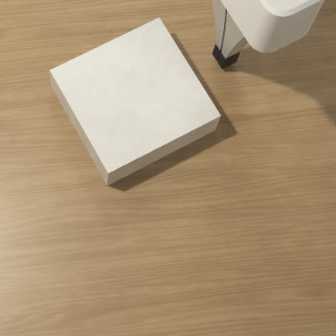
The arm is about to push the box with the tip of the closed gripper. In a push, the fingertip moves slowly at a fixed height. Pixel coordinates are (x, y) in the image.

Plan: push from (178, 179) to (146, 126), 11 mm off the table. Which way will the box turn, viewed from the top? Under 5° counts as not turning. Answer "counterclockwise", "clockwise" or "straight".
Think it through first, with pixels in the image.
In the image, it goes mostly up.
The center of mass is at (133, 100).
The push's line passes through the center of mass.
Pushing up, through the center of mass, slides it with almost no turn.
Answer: straight
